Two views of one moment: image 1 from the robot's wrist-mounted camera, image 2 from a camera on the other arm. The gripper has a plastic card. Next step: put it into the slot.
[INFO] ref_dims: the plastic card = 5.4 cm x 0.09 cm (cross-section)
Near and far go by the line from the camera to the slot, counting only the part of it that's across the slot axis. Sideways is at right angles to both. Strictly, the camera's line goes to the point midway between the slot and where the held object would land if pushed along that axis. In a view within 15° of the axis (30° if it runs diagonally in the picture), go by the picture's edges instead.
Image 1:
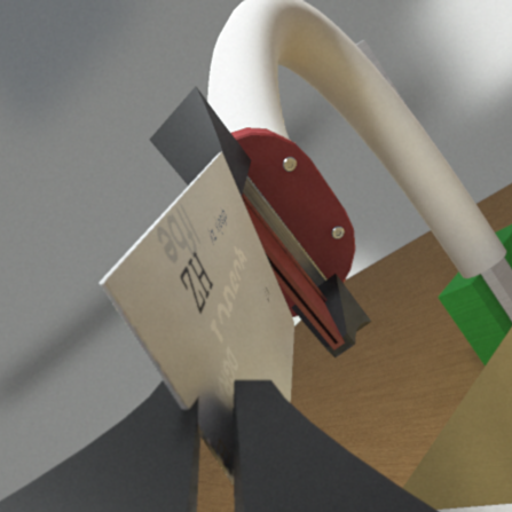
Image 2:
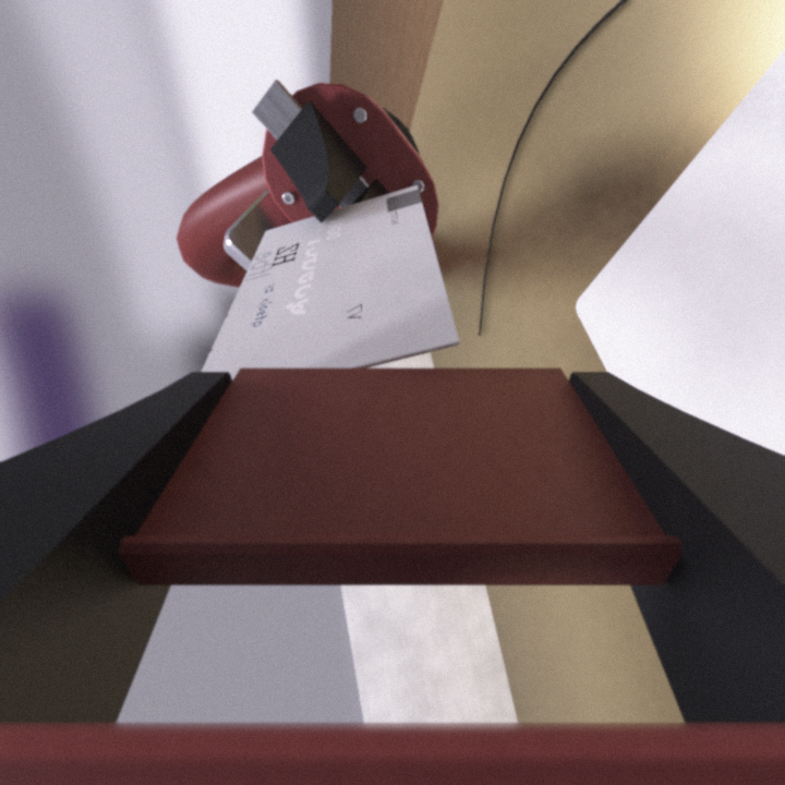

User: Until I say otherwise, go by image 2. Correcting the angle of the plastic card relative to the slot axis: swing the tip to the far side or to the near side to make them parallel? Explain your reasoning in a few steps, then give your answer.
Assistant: Tip at (315, 379)
50 mm back along its center line: (333, 257)
If it were straight, that would be at (345, 284)
The difference has a component of 24.8 px to the near side
At about 3.49 px/mm, that's 24.8 / 3.49 = 7.1 mm
Its tail end leans asin(7.1 / 50) = 8° that way, so its tip points to the far side
=> near side
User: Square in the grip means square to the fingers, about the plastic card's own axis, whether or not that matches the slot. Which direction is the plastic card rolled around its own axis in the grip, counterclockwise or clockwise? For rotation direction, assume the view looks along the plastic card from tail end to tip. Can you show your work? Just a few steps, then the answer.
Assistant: Across its tip, its midline runs from (191, 409) to (452, 345)
Square in the fingers, that would run from (237, 443) to (420, 292)
So it's rolled about 28° counterclockwise
=> counterclockwise
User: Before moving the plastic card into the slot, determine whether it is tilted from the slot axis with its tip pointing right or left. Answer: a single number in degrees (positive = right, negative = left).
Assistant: 5
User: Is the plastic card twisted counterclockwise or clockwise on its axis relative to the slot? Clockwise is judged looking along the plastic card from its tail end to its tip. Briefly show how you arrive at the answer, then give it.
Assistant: Across its tip, its midline runs from (191, 409) to (452, 345)
Matched to the slot, that would run from (173, 384) to (453, 374)
So it's rolled about 15° clockwise
=> clockwise
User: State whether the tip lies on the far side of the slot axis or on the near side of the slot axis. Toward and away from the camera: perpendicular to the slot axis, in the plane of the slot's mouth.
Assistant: far side
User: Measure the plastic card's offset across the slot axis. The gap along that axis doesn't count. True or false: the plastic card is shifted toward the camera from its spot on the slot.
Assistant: False
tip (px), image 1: (260, 246)
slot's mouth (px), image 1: (289, 285)
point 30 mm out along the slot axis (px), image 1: (304, 326)
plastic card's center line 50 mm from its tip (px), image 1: (240, 327)
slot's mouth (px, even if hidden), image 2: (400, 378)
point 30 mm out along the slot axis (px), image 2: (400, 311)
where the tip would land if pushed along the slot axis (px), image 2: (314, 381)
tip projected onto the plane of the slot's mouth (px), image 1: (260, 245)
